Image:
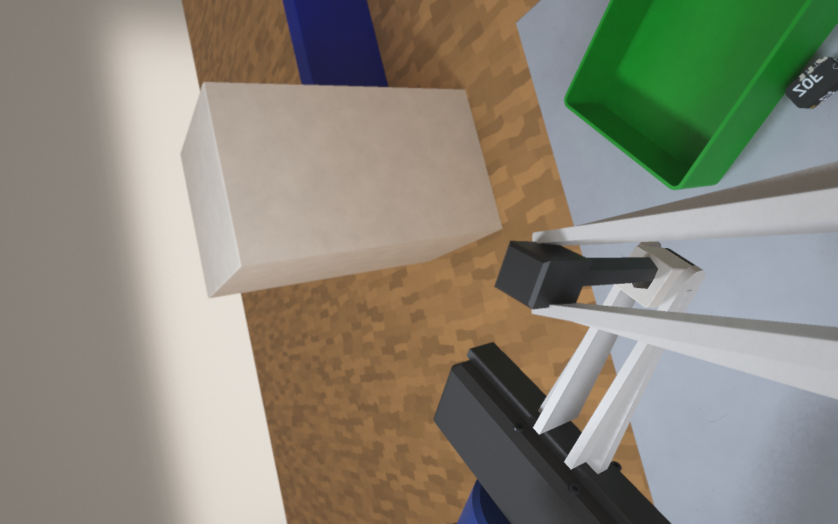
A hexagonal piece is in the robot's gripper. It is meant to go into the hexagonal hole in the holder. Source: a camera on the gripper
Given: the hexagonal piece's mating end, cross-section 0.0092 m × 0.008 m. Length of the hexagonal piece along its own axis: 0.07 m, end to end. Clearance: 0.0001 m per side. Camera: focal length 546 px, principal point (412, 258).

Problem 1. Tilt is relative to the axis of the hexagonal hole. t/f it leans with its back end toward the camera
true

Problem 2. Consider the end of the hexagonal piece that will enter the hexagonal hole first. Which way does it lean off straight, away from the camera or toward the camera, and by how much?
Away from the camera, 2°

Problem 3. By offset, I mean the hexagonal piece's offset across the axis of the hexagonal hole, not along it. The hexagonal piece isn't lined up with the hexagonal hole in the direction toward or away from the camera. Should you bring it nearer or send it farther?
Farther

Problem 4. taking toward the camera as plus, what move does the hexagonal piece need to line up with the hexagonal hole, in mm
-1.8 mm

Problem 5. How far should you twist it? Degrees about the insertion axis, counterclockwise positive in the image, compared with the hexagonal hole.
-9

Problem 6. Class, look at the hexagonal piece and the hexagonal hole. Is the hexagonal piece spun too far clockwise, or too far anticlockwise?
anticlockwise

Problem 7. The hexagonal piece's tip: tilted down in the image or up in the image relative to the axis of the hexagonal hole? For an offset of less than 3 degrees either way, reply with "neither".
neither

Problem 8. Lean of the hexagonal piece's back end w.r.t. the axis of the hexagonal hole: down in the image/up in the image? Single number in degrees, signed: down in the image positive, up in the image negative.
2
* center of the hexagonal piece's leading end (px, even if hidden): (645, 270)
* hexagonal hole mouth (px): (641, 276)
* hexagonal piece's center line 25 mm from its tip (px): (608, 271)
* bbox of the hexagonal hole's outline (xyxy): [628, 263, 654, 288]
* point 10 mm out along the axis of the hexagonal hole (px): (626, 276)
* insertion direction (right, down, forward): [0.76, 0.03, 0.64]
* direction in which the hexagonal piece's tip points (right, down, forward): [0.74, 0.00, 0.68]
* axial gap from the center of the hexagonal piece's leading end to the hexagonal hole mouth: 1.0 mm
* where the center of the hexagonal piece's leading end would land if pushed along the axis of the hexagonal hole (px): (646, 270)
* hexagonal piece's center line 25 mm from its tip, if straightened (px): (605, 268)
